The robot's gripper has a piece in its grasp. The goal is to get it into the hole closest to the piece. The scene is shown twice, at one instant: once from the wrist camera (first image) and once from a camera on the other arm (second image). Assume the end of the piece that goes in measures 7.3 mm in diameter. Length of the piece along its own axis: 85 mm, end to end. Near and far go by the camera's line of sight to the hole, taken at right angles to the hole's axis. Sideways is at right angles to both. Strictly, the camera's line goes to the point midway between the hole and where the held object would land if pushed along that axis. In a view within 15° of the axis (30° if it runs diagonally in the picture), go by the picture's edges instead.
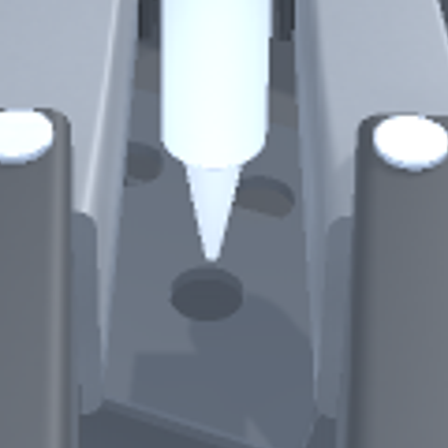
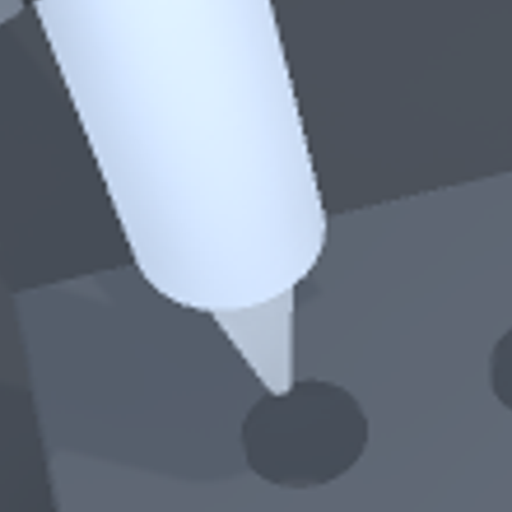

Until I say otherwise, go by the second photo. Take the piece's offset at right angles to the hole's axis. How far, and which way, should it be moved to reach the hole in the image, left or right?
0.6 mm right

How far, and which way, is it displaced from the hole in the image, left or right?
0.6 mm left
